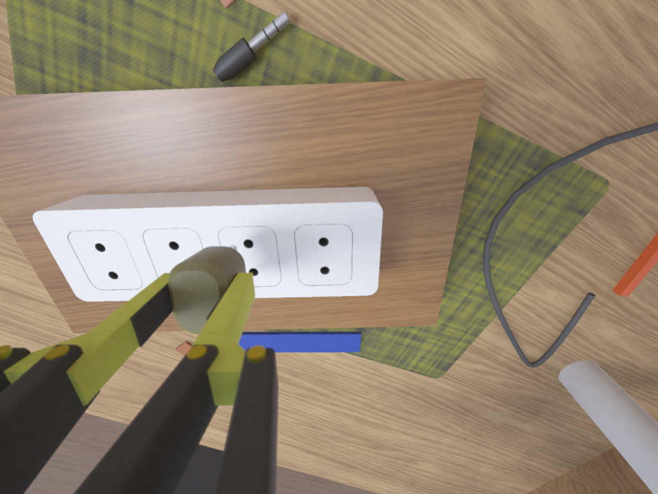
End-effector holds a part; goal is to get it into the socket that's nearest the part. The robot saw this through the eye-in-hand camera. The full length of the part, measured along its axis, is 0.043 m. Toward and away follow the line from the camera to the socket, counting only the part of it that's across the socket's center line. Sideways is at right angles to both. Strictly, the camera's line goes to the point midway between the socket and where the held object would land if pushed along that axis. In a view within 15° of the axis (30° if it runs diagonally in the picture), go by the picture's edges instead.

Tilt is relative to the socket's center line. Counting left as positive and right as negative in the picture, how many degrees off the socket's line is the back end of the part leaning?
6.5°

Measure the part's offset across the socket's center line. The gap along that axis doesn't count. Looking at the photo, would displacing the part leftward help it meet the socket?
No

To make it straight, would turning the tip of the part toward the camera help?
Yes

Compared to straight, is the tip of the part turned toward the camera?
No
